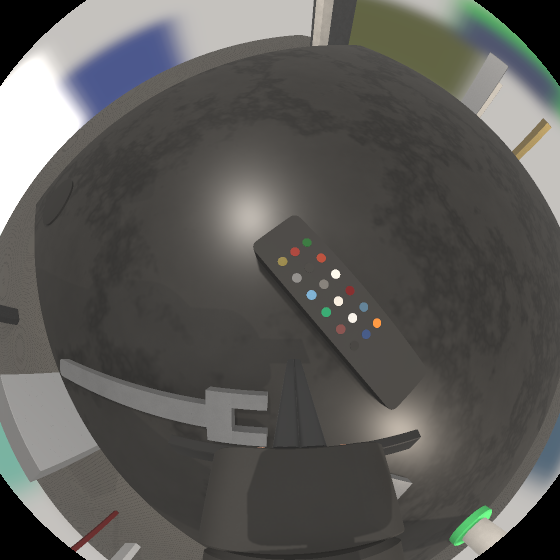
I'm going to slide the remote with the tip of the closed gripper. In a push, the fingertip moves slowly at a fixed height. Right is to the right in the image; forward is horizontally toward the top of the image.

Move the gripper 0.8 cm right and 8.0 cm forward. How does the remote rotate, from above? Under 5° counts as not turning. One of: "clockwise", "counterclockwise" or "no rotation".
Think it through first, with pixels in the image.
The push goes from (293, 361) to (302, 254).
In the image, it goes mostly up.
The center of mass is at (345, 314).
The push's line passes left of the center of mass.
Pushing up, left of the center of mass, turns it clockwise.
Answer: clockwise

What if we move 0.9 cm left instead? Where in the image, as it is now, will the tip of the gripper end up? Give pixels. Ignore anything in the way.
(280, 361)

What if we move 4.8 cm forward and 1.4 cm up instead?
(294, 292)
